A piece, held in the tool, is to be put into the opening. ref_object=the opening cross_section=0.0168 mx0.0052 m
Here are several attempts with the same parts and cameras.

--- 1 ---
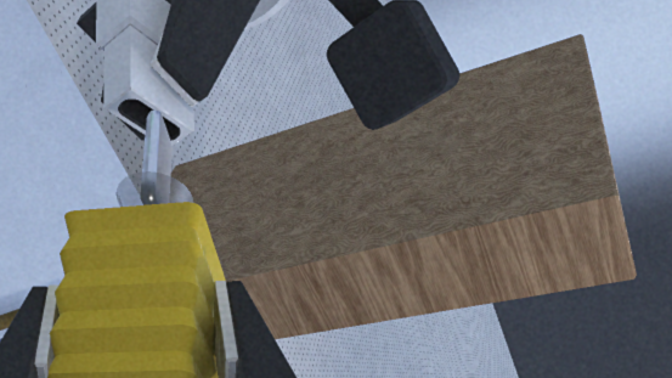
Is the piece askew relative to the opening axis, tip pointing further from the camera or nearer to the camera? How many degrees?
Nearer, 4 degrees

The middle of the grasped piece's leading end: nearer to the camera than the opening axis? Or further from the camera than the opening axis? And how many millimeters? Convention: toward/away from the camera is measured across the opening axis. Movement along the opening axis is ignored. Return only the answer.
Nearer, 5.0 mm

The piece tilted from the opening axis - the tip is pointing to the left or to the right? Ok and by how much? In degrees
Right, 5 degrees

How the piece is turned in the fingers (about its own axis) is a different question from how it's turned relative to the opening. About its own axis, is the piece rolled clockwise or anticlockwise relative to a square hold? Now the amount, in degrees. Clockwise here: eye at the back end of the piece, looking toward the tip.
Anticlockwise, 13 degrees

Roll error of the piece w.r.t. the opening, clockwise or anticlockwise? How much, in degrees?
Clockwise, 32 degrees

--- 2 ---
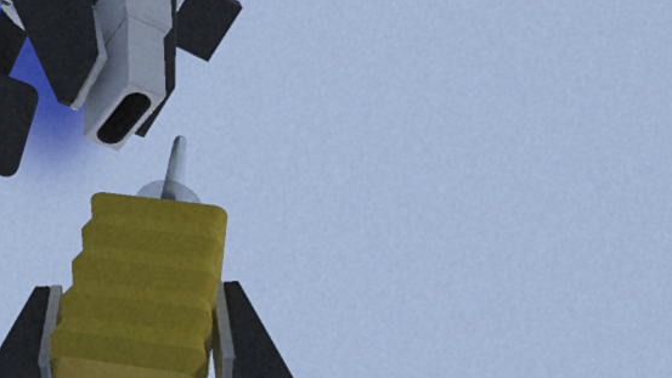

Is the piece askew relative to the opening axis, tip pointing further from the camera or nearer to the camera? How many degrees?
Further, 8 degrees

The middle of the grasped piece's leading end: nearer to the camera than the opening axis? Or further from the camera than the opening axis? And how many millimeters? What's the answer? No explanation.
Further, 11.3 mm

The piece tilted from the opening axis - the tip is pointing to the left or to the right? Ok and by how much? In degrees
Right, 11 degrees

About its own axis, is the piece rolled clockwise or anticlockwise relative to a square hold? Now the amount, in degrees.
Clockwise, 1 degree

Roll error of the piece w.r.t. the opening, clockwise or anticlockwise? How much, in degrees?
Anticlockwise, 32 degrees

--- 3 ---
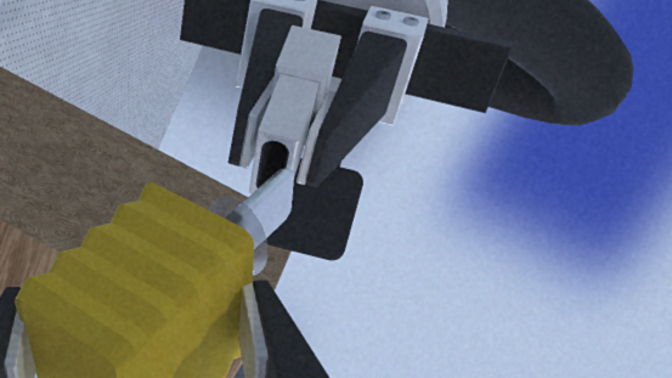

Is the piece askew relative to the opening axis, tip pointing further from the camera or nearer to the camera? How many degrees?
Further, 2 degrees

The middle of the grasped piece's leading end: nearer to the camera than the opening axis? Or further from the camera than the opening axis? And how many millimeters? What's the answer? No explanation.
Nearer, 0.6 mm

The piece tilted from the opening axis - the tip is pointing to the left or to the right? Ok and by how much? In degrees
Right, 21 degrees

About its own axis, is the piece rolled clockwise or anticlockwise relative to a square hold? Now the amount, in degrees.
Anticlockwise, 4 degrees

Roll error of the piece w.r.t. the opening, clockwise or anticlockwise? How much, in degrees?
Anticlockwise, 8 degrees

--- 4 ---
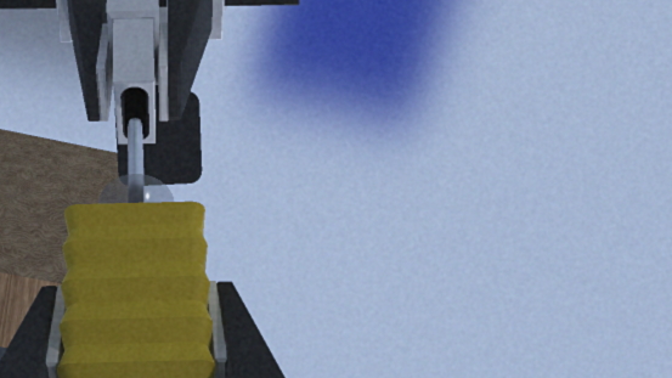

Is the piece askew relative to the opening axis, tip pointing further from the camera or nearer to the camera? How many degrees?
0 degrees

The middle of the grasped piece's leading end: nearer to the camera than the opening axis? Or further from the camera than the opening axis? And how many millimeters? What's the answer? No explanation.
0.0 mm

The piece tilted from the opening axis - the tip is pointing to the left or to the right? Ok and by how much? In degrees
0 degrees

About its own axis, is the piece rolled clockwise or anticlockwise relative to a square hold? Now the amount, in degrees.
0 degrees

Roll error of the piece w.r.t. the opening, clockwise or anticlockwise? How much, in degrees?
0 degrees

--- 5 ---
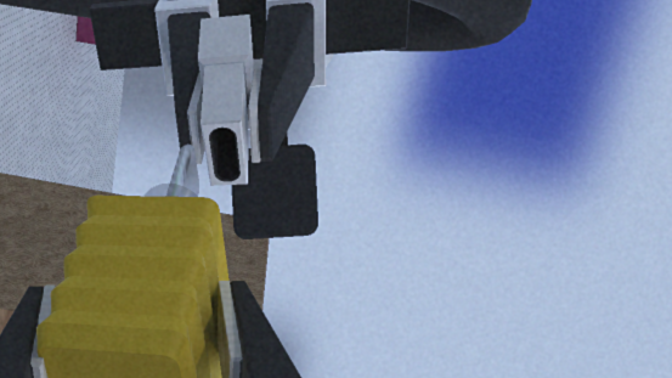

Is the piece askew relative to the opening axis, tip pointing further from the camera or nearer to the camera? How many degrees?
Further, 6 degrees

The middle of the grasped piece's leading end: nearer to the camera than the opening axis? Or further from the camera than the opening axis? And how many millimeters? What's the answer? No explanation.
Further, 1.3 mm

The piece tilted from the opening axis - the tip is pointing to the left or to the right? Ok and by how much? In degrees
Right, 7 degrees

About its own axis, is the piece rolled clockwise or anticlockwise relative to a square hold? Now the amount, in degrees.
Anticlockwise, 8 degrees

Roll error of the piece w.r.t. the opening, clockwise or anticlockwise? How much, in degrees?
Anticlockwise, 1 degree
